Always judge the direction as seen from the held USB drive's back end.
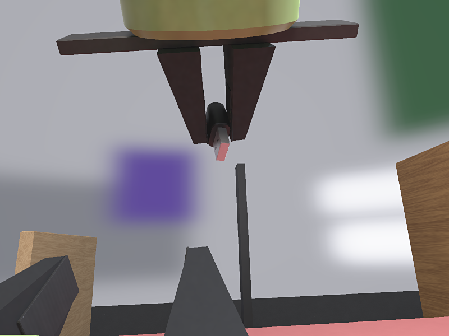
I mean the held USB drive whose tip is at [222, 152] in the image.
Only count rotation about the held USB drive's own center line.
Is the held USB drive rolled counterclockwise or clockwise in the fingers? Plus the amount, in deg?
13° counterclockwise
